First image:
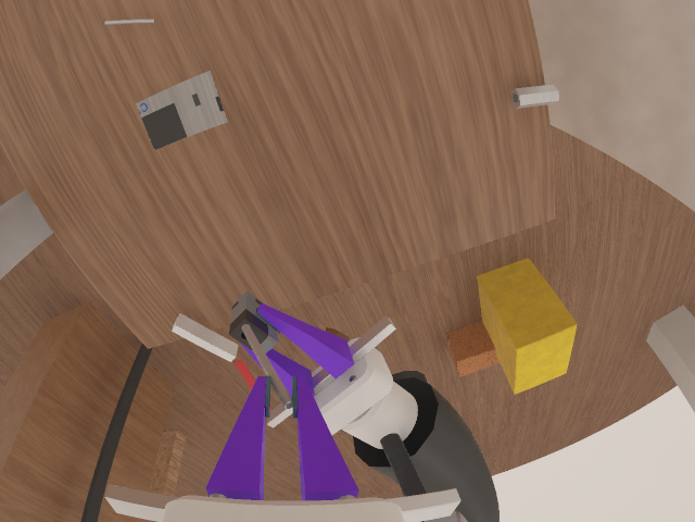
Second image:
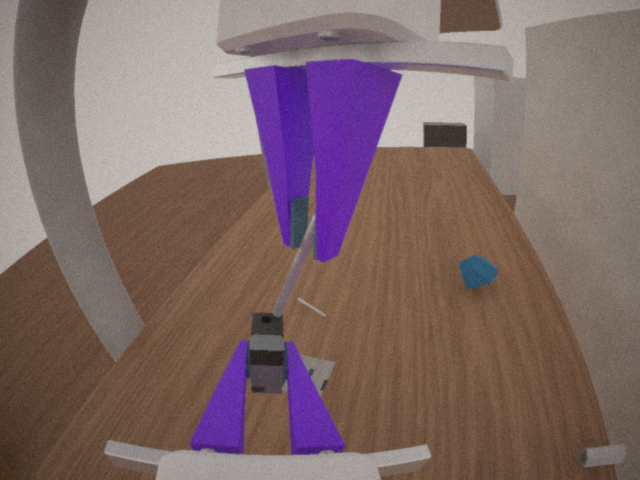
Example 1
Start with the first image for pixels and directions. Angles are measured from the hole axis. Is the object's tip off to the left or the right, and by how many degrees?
The left, 18.7°

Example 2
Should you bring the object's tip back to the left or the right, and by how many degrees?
The right, 18.7°

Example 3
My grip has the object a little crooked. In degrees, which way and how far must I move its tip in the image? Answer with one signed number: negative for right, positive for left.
-18.7°

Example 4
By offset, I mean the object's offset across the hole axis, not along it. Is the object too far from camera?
No

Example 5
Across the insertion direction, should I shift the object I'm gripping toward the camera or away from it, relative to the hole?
I should shift it away from the camera.

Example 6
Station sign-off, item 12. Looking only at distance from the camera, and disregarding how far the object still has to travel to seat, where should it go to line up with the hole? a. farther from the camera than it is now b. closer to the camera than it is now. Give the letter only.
a
